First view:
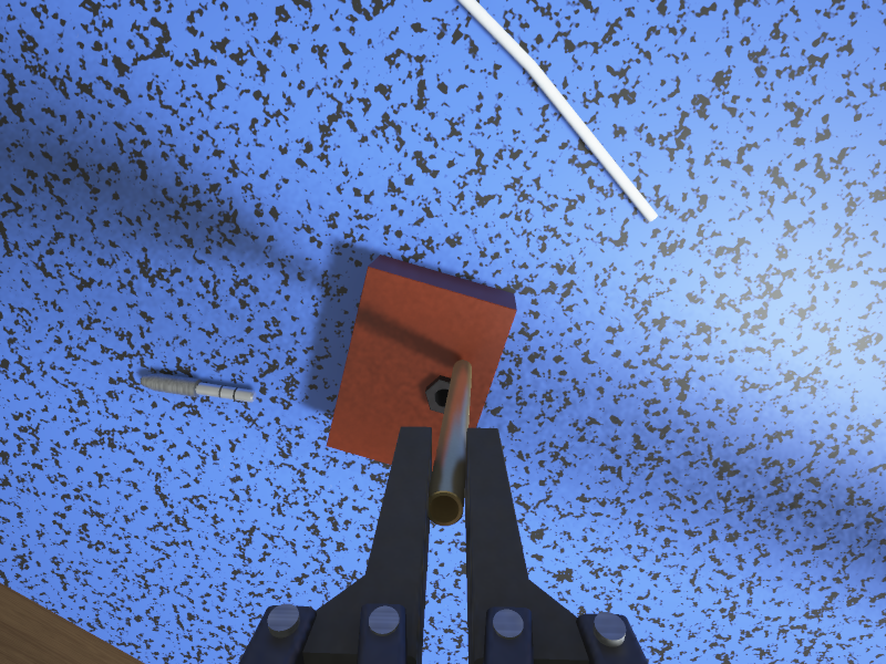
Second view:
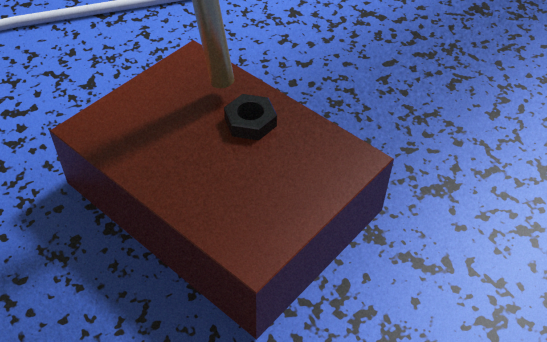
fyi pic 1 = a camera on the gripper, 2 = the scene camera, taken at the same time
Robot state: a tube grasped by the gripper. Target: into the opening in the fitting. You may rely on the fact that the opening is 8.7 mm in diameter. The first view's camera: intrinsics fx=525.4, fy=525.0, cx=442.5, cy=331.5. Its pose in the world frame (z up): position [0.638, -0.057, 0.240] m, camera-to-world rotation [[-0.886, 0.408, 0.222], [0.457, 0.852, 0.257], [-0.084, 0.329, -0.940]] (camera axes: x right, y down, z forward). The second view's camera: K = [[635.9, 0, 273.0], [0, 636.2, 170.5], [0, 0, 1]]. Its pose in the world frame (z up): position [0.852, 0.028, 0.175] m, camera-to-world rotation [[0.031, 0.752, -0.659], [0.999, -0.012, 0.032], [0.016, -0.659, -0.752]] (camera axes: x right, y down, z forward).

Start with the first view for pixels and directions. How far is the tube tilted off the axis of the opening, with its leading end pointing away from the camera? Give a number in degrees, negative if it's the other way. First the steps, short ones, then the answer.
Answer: If it were straight, the tube would be seen about 23° from end-on
It's seen about 15° from end-on
Its rear end leans 23 - 15 = 8° towards the camera, so its leading end points away from the camera
So: +8
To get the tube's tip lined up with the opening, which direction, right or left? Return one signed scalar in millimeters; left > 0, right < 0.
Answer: +5.9
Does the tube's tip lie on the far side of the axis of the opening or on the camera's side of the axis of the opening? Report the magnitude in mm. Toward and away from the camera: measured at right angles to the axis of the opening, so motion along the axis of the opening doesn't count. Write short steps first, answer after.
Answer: The first view: leading end at (462, 369), opening at (444, 398)
The second view: leading end at (222, 81), opening at (250, 110)
Let g be the gap along the axis, d the offset away from the first view's camera, and s the offset to the right in the first view
s ≈ 5.9 mm
In the first view it looks -13.6 mm out along the axis: 0.45 g + 0.89 d - 0.02 s = -13.6
In the second view it looks 10.0 mm out along the axis: 0.73 g - 0.39 d + 0.56 s = 10.0
Solving: g = 0.9 mm, d = -15.6 mm
So: 15.6 mm to the camera's side
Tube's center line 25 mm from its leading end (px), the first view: (460, 385)
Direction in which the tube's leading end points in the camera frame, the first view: [0.07, -0.18, 0.98]
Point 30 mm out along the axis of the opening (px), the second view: (249, 34)
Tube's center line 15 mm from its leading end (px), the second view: (214, 43)
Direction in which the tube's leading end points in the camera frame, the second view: [0.12, 0.71, 0.69]
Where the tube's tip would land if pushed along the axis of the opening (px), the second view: (222, 82)
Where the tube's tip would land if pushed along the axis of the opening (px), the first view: (462, 368)
